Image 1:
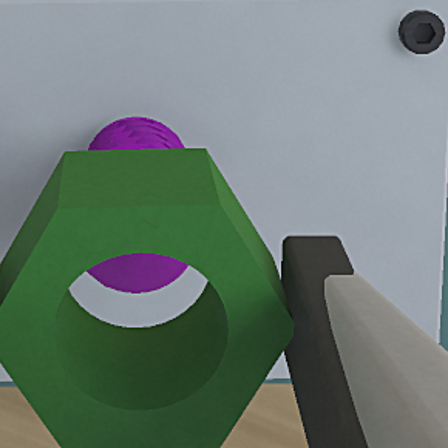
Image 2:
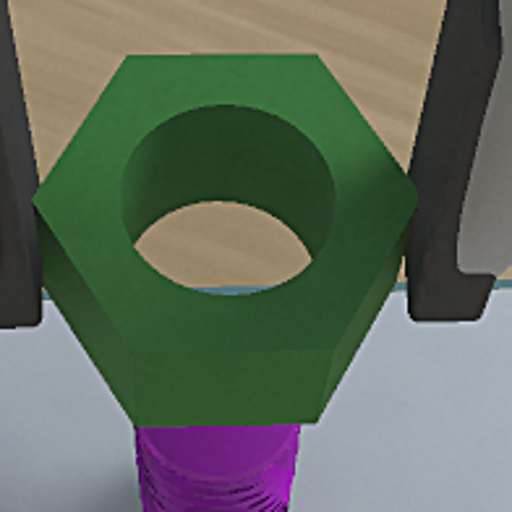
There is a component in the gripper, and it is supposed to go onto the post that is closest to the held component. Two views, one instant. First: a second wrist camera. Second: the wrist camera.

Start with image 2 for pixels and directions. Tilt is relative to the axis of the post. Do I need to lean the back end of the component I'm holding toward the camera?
No.

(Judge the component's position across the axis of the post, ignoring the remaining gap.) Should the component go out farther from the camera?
No

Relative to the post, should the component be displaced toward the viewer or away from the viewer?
Toward the viewer

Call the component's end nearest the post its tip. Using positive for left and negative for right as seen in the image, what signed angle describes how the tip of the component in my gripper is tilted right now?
2°

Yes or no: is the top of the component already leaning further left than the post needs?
no
